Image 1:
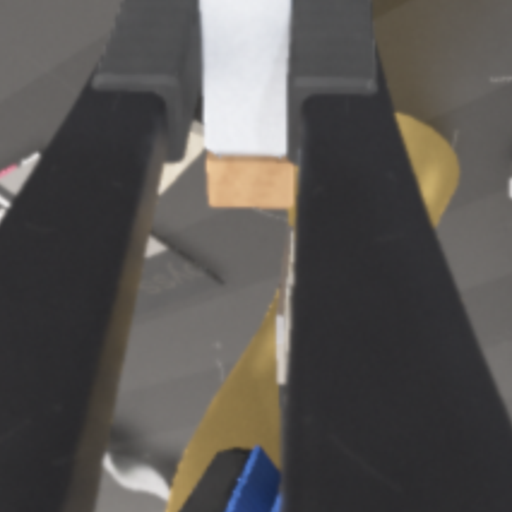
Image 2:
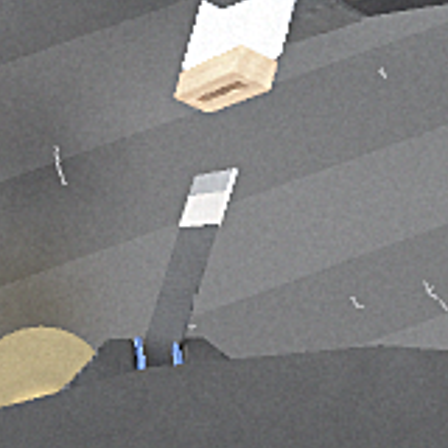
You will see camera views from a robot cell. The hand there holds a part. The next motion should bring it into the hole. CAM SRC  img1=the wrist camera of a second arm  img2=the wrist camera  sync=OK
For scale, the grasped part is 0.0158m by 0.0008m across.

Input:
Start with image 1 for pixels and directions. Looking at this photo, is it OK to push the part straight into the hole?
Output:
Not yet. Tilt the part's back end 3° nearer to the camera, pivoting on its tip. Shift the part 2.7 mm to the left and 1.8 mm further from the camera. Then guide it straight in.
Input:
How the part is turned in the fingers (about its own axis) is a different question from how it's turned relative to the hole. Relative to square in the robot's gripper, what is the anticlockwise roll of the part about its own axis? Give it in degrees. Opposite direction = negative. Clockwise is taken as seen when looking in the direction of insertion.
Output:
-21
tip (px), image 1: (285,268)
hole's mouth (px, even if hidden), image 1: (257,146)
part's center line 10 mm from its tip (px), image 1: (286,334)
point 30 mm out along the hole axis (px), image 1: (263,362)
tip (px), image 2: (215,173)
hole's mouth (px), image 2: (219,93)
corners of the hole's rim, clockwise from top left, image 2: (193,100), (238,81), (247,86), (202,104)
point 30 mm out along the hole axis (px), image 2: (174,249)
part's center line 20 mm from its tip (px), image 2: (182,278)
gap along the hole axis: 14.6 mm
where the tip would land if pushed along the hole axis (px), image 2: (236,97)
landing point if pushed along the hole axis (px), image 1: (283,154)
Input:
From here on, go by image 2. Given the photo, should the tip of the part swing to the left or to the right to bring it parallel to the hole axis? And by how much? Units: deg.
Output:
1° left
